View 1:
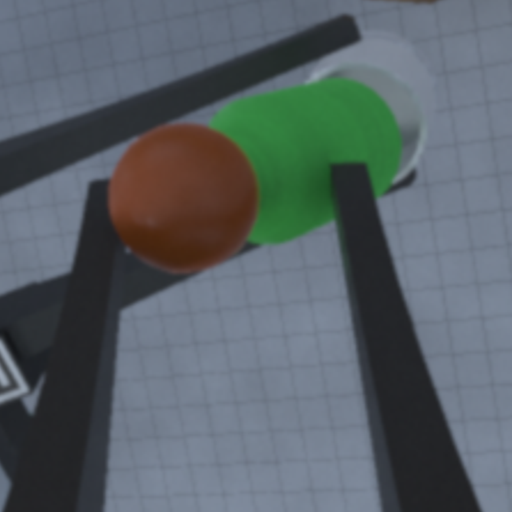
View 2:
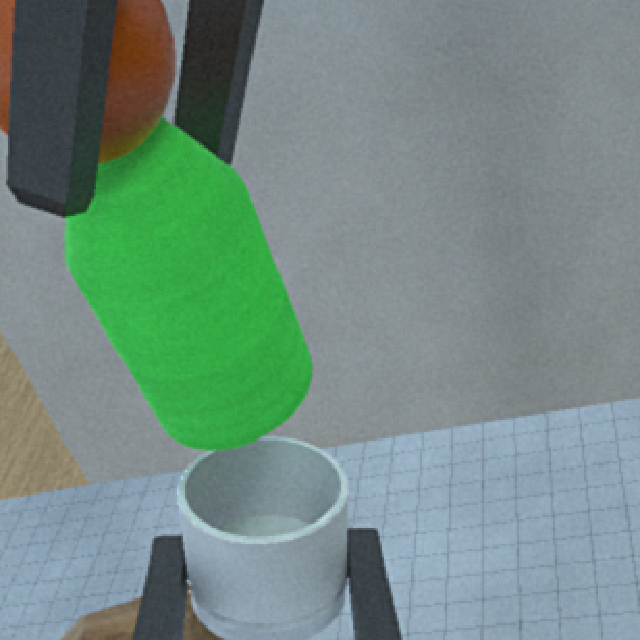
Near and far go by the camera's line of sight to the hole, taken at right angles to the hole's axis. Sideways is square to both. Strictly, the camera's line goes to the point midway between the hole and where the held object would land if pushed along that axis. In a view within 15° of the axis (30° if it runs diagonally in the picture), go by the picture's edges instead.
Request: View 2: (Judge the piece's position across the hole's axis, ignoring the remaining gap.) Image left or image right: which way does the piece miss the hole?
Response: Image left

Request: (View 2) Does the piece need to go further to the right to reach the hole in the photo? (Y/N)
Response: Y

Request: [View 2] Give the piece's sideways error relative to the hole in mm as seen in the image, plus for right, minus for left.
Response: -3.4 mm

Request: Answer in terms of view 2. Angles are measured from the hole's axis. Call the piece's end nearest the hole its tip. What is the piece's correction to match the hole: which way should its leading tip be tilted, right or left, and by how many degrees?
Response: Left, 16 degrees

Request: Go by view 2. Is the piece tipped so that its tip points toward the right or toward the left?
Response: Its tip points toward the right.

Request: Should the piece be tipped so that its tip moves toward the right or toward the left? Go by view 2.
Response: Its tip should move toward the left.

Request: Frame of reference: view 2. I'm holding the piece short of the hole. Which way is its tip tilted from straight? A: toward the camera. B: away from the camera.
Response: B

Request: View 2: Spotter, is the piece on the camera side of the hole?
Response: No
